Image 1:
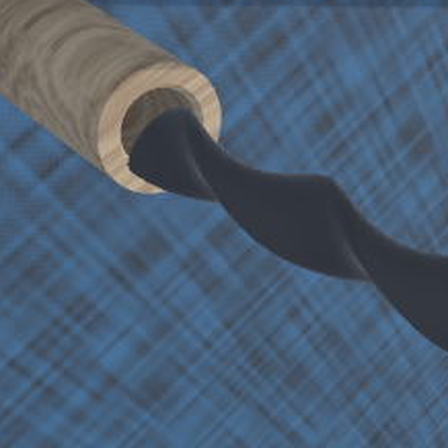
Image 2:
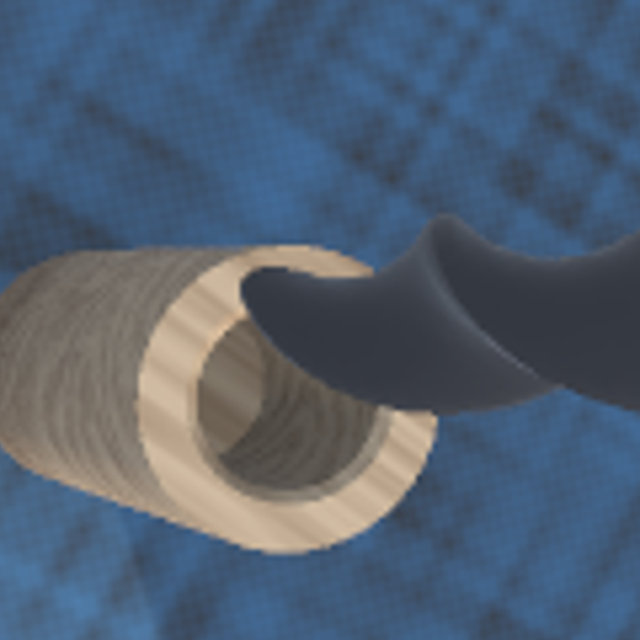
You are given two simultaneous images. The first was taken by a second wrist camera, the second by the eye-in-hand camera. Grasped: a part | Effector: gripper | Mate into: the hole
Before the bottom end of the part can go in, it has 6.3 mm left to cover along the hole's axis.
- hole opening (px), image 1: (162, 130)
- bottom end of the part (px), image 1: (157, 140)
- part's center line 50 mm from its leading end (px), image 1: (410, 272)
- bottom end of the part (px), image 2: (320, 321)
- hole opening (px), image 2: (292, 398)
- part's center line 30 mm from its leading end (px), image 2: (534, 308)
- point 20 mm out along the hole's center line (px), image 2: (388, 413)
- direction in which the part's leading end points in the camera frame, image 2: [-0.56, 0.04, 0.82]
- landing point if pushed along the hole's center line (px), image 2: (292, 319)
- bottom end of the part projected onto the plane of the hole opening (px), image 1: (131, 121)

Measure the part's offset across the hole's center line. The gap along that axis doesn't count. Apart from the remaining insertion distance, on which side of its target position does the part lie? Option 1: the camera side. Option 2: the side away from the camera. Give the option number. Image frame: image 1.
1

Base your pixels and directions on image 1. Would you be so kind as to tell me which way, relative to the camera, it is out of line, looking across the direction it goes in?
Toward the camera

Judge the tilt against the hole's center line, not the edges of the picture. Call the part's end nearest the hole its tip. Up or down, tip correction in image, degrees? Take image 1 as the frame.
Up 5°

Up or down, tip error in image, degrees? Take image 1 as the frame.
Down 5°

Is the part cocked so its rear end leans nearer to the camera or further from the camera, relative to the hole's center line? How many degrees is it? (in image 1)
nearer, 4°

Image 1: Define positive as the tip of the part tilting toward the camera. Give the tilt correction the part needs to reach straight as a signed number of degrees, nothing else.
4

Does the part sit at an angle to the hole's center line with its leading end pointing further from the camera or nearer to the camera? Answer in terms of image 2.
nearer

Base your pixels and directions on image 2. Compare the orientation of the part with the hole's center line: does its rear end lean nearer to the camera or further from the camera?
further
